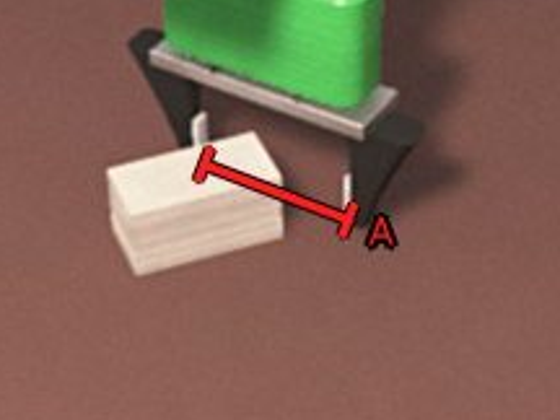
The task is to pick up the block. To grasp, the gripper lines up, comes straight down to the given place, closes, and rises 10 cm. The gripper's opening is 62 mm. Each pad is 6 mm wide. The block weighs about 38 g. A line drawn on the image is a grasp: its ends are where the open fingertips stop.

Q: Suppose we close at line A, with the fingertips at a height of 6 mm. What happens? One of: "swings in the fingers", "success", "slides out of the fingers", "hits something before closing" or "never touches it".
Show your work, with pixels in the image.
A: Open fingertips: (204, 164) and (348, 219)
Way in: clear.
The fingers overlap it by 21 mm from their tips.
They meet a corner or a slope.
That's too steep for friction to hold.
Answer: slides out of the fingers
